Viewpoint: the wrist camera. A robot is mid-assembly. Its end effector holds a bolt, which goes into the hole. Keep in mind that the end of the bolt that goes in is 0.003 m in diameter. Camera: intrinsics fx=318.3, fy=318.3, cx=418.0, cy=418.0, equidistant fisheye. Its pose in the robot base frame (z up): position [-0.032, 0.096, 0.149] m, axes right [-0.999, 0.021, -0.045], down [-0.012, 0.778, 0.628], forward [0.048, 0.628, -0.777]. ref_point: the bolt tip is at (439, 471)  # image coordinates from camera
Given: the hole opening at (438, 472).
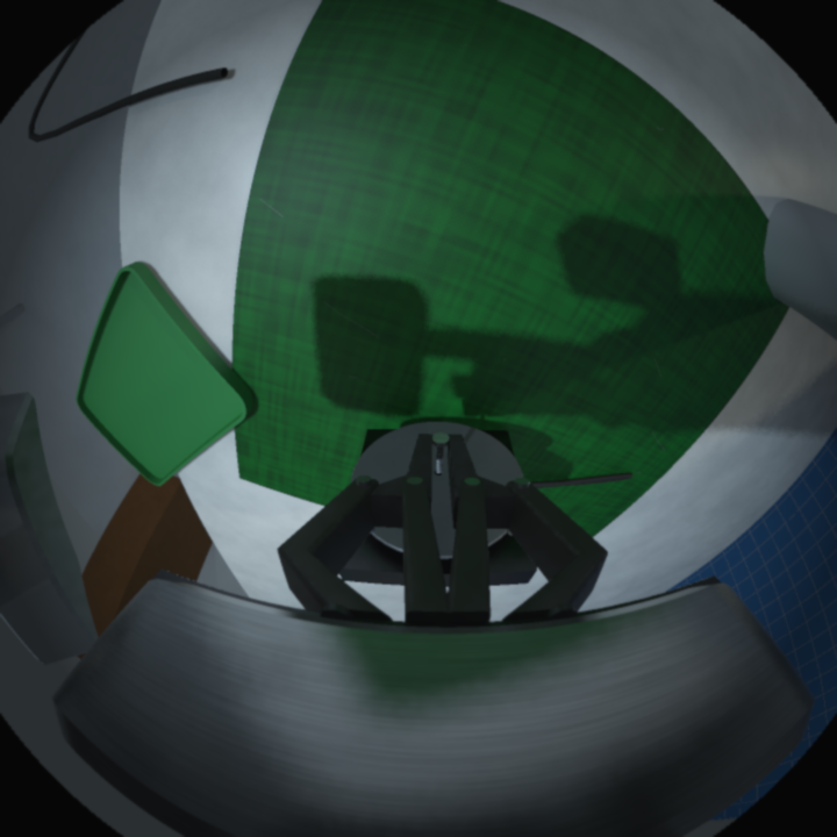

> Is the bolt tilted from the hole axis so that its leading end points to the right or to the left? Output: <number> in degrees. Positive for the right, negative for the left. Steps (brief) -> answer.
Leading end at (439, 471)
20 mm back along its center line: (440, 438)
If it were straight, that would be at (440, 439)
The difference has a component of 0.2 px to the right
At about 2.37 px/mm, that's 0.2 / 2.37 = 0.1 mm
Its tail end leans asin(0.1 / 20) = 0° that way
Final answer: 0

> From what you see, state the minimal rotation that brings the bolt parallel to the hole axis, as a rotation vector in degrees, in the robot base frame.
[-1, 0, 0]

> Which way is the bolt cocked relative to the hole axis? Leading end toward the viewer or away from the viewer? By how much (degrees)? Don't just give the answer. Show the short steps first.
If it were straight, the bolt would be seen about 42° from end-on
It's seen about 43° from end-on
Its tail end leans 43 - 42 = 1° away from the viewer, so its leading end points toward the viewer
Final answer: 1° toward

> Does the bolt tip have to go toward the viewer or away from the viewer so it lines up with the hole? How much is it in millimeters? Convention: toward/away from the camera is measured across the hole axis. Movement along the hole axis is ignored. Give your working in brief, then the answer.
Leading end at (439, 471), hole at (438, 472)
Gap along the axis ≈ 5.2 mm
Pushed straight in, it lands at (439, 478)
Its miss has a component of 6.4 px toward the viewer
Scale that way ≈ 1.57 px/mm
Offset = 6.4 / 1.57 = 4.1 mm
Final answer: 4.1 mm away

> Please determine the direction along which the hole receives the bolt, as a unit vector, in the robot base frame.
[0.00, 1.00, 0.00]

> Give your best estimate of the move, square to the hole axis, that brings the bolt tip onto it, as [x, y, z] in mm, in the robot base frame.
[0.2, 0.0, -4.1]

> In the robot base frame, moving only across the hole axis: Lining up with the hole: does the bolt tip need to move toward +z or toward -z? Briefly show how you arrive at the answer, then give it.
Move to the right ≈ -0.3 mm, along [-1.00, 0.00, 0.03]
Move away from the viewer ≈ 4.1 mm, along [-0.03, 0.00, -1.00]
z: -0.3 × 0.03 + 4.1 × -1.0 = -4.1 mm
Final answer: -z
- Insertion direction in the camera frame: [0.02, 0.78, 0.63]
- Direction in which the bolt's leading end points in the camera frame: [0.01, 0.79, 0.61]
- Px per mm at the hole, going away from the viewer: 1.5
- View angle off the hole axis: 41°
